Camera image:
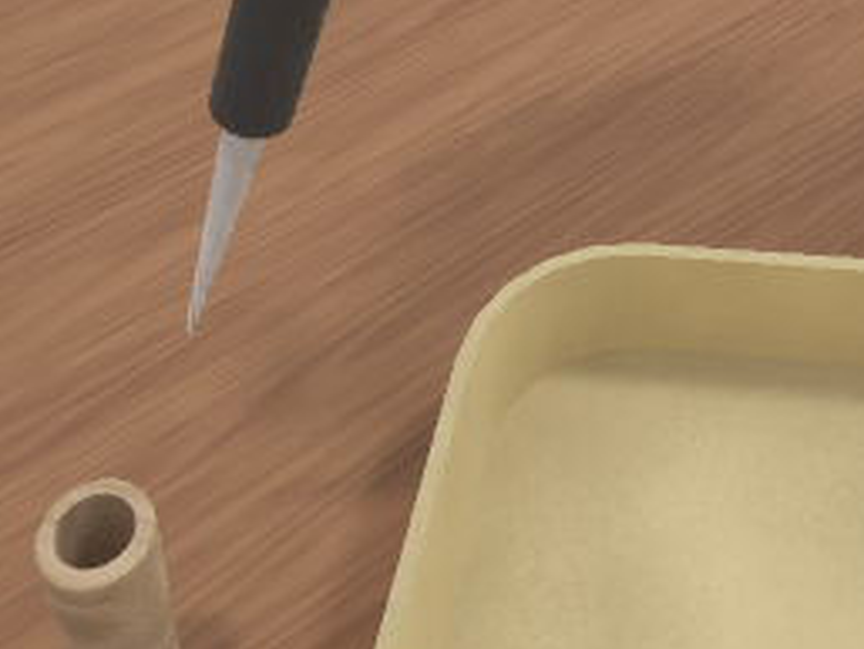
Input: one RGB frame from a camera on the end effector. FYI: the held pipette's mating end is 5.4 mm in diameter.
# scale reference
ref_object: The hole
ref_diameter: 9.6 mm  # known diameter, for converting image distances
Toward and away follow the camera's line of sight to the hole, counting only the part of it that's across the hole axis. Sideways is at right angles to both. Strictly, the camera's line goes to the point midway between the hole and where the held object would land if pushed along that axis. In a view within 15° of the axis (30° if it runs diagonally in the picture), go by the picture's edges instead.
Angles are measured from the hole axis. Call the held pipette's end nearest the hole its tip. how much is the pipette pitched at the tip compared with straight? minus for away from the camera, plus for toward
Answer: -12.4°
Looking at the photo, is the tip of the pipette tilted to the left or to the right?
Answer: To the left.
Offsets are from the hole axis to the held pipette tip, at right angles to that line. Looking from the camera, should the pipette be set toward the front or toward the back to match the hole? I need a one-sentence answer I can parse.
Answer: It should be set toward the front.
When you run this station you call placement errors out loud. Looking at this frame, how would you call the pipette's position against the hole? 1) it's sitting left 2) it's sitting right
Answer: 2
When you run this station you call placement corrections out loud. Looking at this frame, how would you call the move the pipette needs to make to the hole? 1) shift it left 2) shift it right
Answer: 1
